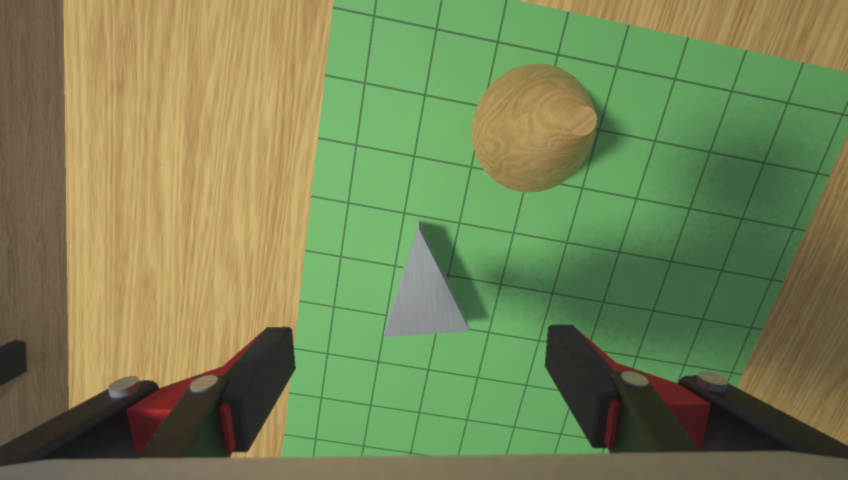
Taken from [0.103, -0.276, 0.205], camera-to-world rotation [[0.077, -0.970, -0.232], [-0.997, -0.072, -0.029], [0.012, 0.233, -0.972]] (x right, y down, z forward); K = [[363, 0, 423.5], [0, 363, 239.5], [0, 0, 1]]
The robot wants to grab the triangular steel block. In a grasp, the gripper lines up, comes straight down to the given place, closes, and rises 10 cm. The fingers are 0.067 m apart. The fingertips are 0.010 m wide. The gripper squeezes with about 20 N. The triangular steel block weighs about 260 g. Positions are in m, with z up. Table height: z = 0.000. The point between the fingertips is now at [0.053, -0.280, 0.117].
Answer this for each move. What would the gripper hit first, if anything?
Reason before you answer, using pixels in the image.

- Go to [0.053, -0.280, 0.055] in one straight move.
Path of the gripper's tip: [420, 347] to [420, 272]
Height above the table: 0.117 m to 0.055 m
Nothing is in the way.
Answer: Nothing
